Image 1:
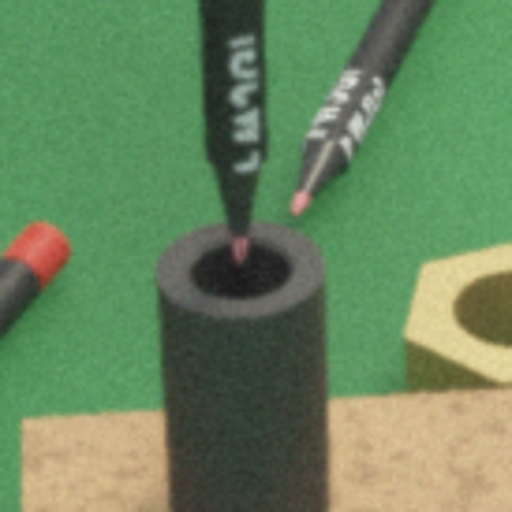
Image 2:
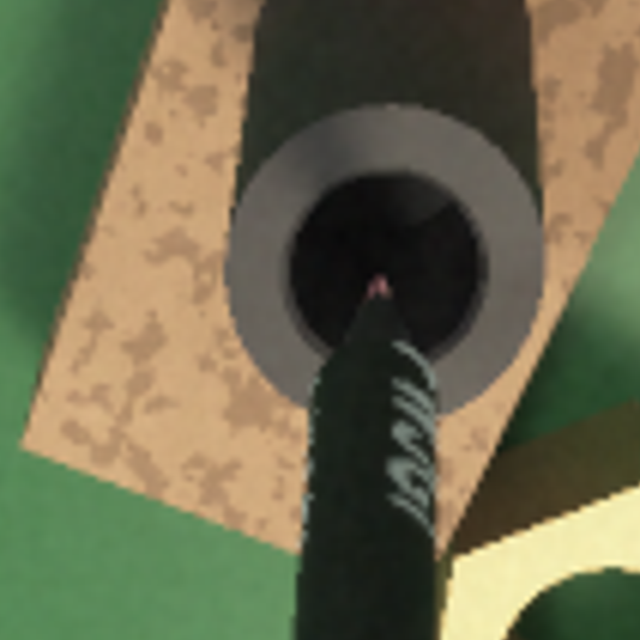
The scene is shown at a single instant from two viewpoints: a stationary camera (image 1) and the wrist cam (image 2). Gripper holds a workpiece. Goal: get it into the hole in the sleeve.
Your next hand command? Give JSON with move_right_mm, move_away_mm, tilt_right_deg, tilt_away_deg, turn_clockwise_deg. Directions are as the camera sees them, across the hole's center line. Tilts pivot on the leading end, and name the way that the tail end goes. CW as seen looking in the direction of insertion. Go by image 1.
{"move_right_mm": 0.0, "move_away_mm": 0.4, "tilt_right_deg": 0, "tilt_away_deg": 0, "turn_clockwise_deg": 0}
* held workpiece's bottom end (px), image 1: [240, 259]
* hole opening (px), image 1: [240, 268]
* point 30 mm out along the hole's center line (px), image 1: [233, 114]
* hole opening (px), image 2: [384, 275]
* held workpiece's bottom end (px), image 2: [379, 283]
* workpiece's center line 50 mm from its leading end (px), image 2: [366, 600]
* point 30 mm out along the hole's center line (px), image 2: [377, 447]
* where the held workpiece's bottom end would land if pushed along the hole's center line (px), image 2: [379, 273]
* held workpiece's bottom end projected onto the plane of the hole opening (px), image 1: [240, 269]
